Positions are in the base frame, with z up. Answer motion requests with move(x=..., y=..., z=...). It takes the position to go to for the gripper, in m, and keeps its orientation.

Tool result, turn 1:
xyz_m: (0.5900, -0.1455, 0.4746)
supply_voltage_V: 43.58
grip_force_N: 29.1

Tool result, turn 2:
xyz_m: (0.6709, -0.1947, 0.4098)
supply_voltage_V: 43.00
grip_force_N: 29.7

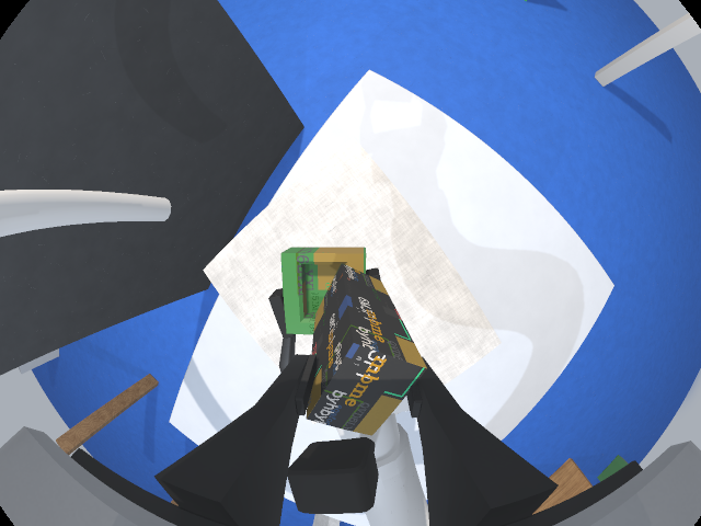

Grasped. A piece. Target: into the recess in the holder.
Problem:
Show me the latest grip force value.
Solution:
29.7 N

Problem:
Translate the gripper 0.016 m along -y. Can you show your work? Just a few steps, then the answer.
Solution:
Now at (0.6709, -0.1947, 0.4098)
Move by (0.0000, -0.0160, 0.0000)
x: 0.6709 + 0.0000 = 0.6709
y: -0.1947 - 0.0160 = -0.2107
z: 0.4098 + 0.0000 = 0.4098
Final answer: move(x=0.6709, y=-0.2107, z=0.4098)

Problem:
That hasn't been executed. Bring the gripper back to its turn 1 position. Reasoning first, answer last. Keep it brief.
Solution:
Now at (0.6709, -0.1947, 0.4098)
Move by (-0.0809, 0.0492, 0.0648)
x: 0.6709 - 0.0809 = 0.5900
y: -0.1947 + 0.0492 = -0.1455
z: 0.4098 + 0.0648 = 0.4746
Final answer: move(x=0.5900, y=-0.1455, z=0.4746)
